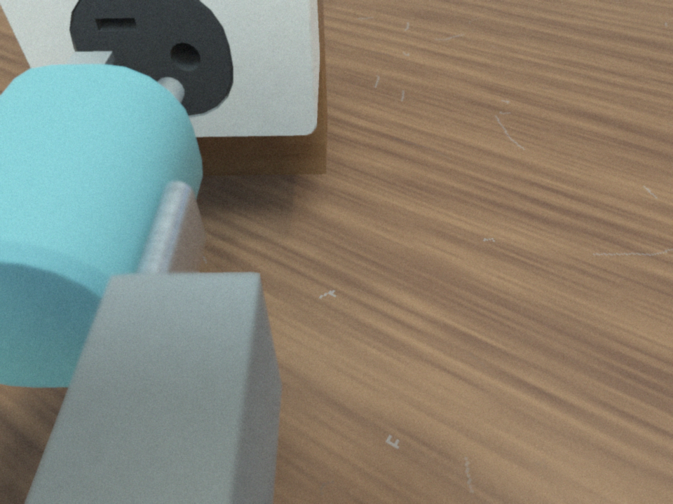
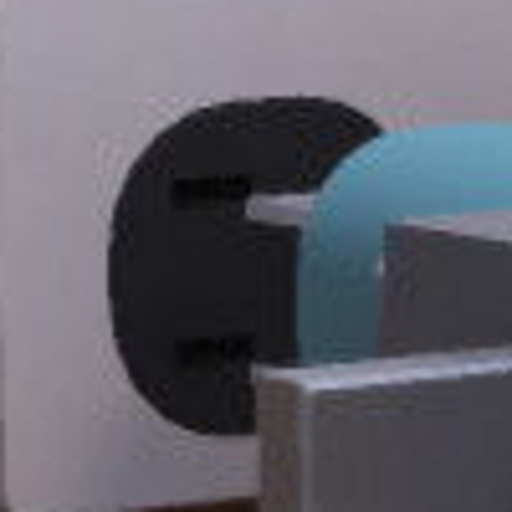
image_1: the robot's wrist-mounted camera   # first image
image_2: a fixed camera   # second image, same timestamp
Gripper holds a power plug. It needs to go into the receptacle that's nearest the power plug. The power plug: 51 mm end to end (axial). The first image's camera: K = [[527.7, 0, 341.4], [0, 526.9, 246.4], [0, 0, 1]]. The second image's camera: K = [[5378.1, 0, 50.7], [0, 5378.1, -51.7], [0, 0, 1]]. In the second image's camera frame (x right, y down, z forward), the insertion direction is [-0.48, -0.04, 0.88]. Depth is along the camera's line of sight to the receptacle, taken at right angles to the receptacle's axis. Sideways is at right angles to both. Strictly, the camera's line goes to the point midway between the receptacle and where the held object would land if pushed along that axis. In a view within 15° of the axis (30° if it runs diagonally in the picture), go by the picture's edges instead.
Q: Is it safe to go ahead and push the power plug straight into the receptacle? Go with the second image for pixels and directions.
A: Yes. It's lined up and straight, so slide it straight in.
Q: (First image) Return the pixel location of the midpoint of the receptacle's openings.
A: [154, 57]
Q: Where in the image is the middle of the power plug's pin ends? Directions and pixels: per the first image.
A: [137, 88]
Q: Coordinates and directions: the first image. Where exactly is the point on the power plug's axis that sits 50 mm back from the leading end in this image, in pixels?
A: [19, 326]
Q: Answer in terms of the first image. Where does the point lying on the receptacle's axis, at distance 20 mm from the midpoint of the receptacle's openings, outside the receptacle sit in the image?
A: [125, 116]
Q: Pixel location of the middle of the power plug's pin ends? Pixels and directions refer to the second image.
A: [337, 281]
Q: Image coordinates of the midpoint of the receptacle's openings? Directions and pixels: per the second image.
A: [268, 266]
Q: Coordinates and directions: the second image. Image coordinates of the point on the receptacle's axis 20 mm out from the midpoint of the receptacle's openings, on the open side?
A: [403, 290]
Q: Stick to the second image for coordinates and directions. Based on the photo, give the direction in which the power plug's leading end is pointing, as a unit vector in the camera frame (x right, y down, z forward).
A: [-0.48, -0.04, 0.88]
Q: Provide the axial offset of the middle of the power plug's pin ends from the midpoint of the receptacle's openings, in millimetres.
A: 11.0 mm
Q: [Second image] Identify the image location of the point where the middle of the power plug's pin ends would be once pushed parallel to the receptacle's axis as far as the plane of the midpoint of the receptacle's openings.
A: [264, 268]
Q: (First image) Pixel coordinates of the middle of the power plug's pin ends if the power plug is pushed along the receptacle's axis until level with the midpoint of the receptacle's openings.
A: [152, 58]
